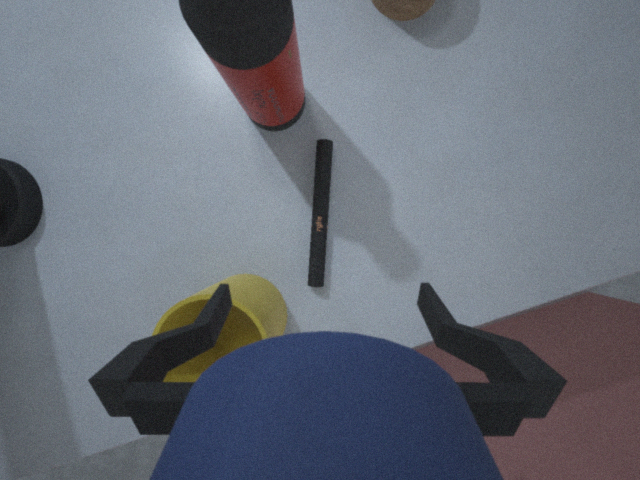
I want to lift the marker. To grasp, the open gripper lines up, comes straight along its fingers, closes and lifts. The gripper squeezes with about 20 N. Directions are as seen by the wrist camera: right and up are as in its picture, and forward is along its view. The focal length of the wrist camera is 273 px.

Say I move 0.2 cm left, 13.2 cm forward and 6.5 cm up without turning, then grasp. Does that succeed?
Yes.

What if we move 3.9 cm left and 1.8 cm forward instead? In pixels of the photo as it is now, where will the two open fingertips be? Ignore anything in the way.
[170, 287] and [334, 287]
